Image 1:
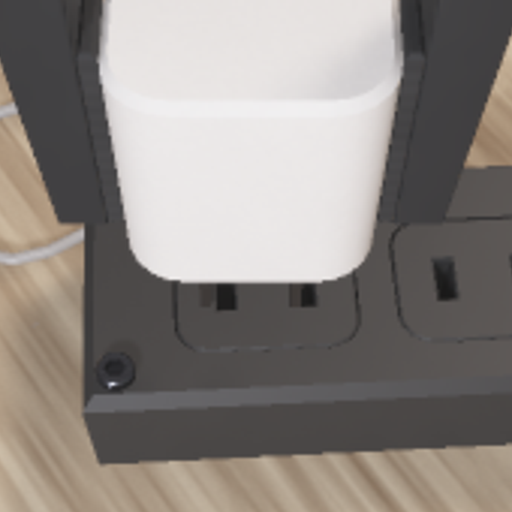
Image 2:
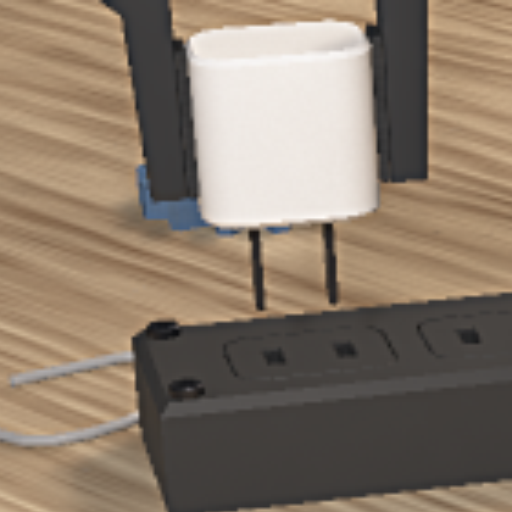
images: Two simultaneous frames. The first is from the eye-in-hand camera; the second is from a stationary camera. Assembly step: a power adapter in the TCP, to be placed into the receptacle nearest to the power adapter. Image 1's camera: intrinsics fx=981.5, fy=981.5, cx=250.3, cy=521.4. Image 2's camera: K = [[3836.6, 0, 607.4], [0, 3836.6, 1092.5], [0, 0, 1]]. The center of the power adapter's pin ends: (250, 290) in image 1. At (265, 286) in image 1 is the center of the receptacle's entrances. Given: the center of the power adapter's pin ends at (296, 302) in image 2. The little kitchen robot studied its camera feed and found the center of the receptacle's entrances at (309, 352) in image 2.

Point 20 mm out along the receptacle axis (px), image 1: (267, 201)
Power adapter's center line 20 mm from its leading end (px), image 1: (250, 195)
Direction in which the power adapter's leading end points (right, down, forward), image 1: [0.00, 0.38, 0.93]
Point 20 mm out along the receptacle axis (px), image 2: (301, 243)
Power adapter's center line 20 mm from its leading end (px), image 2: (288, 189)
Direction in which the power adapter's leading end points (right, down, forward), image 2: [0.03, 0.87, 0.50]
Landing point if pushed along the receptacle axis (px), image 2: (301, 371)
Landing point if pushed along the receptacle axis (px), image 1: (250, 338)

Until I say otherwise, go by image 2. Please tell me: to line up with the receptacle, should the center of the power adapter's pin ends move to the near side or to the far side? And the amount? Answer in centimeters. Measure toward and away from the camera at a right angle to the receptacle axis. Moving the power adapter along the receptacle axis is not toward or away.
0.98 cm to the far side

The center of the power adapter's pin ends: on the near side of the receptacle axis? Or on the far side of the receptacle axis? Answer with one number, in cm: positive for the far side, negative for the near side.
-0.98

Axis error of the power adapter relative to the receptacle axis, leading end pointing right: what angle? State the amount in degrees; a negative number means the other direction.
0

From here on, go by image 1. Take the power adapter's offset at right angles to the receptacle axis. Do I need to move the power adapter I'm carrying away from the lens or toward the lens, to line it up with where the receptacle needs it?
I need to move it away from the lens.

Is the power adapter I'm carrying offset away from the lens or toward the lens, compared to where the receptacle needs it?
It's offset toward the lens.
